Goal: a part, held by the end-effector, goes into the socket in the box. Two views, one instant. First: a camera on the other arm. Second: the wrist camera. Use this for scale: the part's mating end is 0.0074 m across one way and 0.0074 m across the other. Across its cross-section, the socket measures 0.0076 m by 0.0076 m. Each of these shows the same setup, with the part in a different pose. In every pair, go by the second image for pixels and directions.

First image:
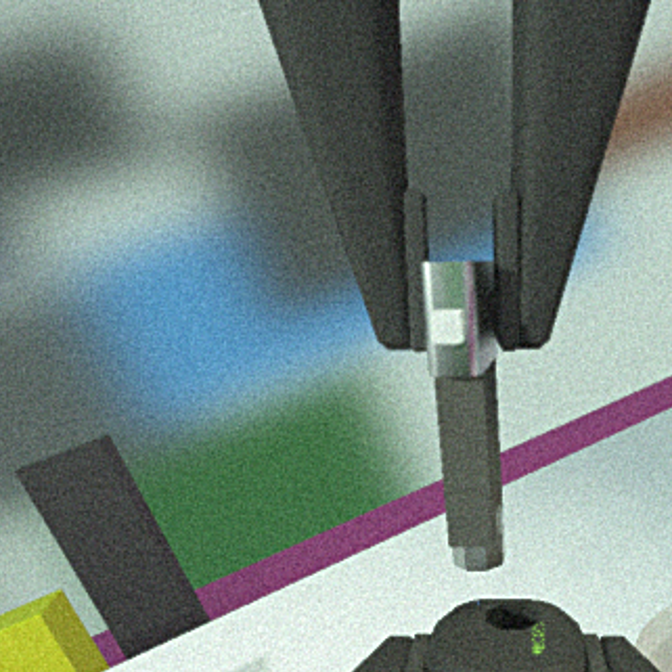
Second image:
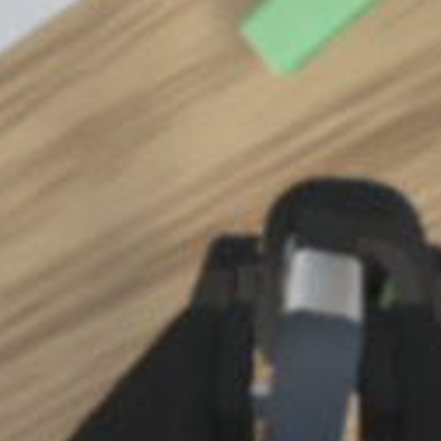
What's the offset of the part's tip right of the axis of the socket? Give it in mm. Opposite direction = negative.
-4
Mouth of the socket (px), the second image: (354, 280)
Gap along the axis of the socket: 6 mm

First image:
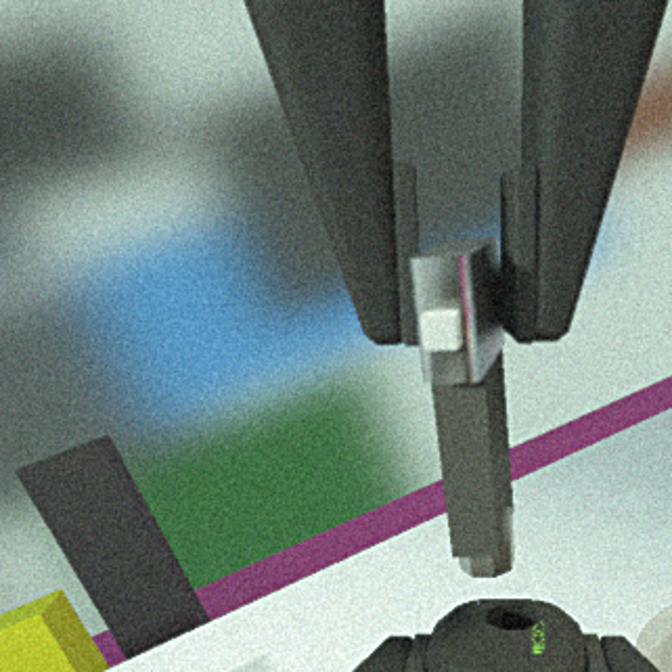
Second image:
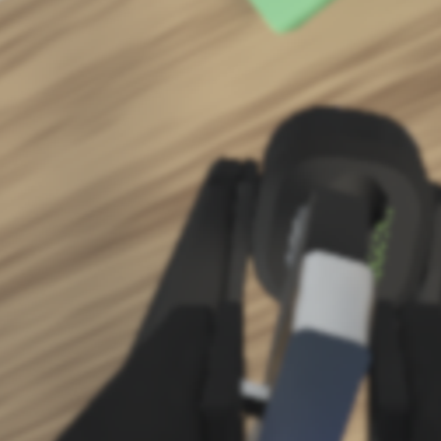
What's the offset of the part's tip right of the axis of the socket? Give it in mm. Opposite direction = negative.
-3
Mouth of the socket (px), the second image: (354, 204)
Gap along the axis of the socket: 8 mm

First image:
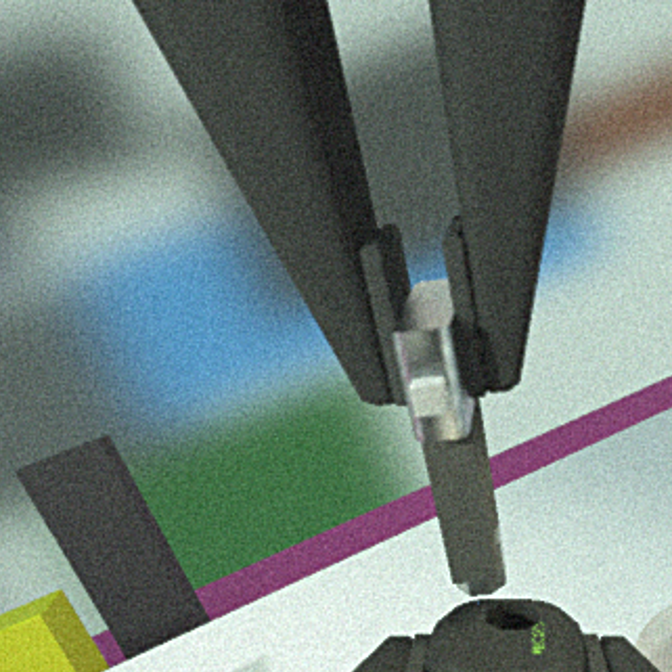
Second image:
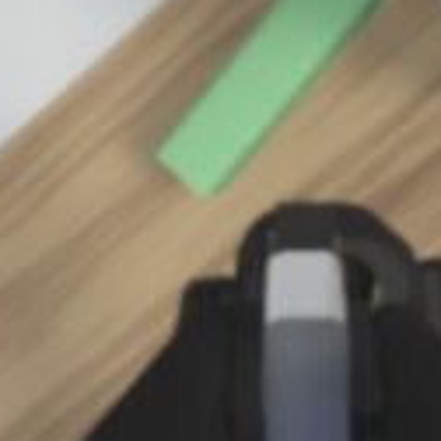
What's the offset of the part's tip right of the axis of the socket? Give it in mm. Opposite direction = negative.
-5
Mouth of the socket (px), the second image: (342, 286)
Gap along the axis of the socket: 3 mm
